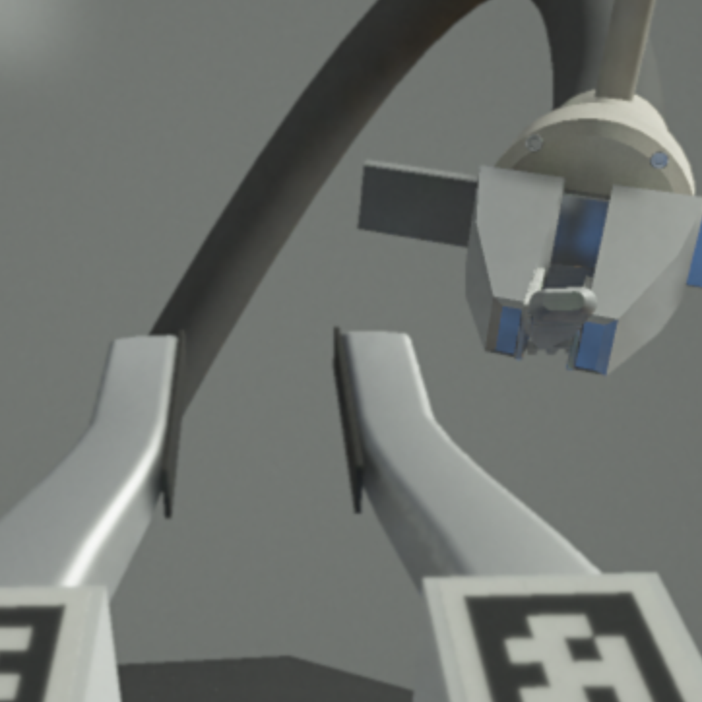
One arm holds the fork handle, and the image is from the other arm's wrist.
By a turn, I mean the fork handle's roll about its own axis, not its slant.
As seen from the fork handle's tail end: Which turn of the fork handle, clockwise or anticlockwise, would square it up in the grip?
anticlockwise
